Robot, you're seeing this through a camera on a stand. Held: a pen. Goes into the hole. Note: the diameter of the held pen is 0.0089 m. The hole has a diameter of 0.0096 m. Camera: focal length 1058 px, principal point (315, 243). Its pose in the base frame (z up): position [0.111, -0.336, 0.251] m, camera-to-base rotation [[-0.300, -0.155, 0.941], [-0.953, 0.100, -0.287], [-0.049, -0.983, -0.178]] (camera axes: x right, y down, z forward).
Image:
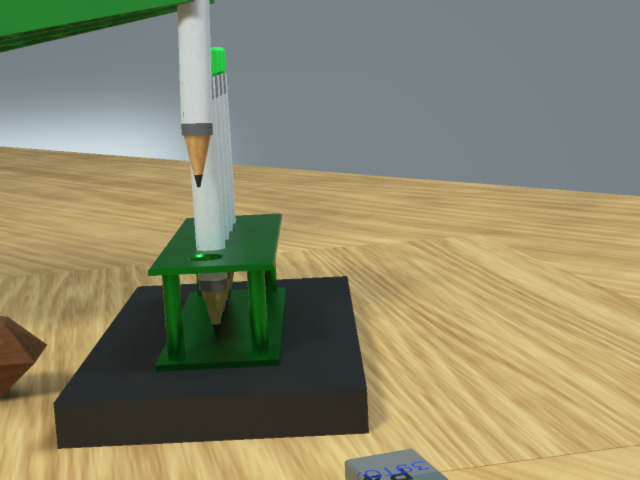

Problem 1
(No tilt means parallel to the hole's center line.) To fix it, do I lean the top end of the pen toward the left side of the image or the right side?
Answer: Left side

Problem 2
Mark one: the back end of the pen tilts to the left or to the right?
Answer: right

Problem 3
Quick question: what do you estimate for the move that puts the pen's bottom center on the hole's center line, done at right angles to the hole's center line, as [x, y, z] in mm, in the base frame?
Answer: [3.4, -1.3, 0.0]
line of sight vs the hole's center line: 79 degrees
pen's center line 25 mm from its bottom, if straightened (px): (192, 99)

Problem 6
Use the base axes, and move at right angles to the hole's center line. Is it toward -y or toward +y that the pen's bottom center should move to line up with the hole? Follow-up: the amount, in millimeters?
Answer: 1.3 mm -y
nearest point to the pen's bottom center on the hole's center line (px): (201, 186)
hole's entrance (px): (205, 257)

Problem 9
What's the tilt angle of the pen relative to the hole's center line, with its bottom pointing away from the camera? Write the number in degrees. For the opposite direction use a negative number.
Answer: -5

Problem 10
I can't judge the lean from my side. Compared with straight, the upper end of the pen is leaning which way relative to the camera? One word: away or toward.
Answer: away
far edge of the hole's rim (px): (205, 254)
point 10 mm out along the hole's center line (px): (203, 223)
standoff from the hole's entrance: 21.0 mm
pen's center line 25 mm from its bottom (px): (196, 99)

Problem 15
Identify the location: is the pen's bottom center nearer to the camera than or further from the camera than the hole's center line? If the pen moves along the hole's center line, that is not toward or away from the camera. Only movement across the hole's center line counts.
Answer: nearer

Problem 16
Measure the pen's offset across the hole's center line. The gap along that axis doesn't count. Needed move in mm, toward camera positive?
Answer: -3.6 mm
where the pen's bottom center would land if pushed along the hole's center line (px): (203, 259)

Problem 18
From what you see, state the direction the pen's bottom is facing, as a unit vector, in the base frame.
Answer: [-0.07, 0.05, -1.00]
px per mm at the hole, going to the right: 3.4
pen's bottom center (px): (198, 187)
